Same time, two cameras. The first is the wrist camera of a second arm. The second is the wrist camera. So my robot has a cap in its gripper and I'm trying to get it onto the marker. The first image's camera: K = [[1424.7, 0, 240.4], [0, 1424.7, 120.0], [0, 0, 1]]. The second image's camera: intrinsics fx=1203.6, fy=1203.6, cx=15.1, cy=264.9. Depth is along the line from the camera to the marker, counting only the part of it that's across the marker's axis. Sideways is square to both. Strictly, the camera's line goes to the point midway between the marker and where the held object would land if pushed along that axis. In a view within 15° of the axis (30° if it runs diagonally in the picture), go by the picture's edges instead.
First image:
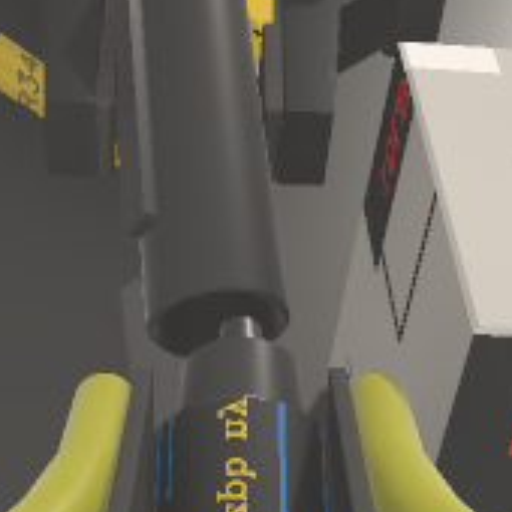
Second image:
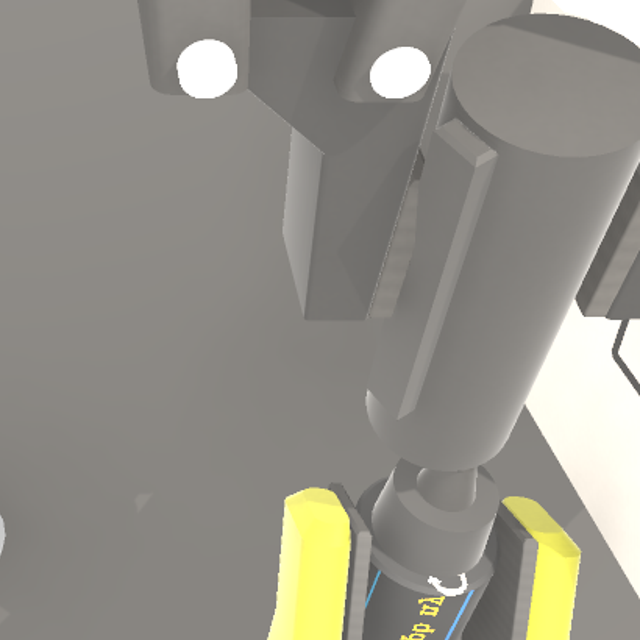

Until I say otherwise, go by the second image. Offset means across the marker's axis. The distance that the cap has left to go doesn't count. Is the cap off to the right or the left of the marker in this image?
The left
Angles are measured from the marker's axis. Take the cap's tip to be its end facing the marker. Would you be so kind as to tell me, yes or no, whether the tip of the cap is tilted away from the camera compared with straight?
Yes
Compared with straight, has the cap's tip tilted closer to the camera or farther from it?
Farther from the camera.
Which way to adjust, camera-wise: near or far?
Near.
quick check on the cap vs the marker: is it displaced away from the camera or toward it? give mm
away from the camera, 2.6 mm
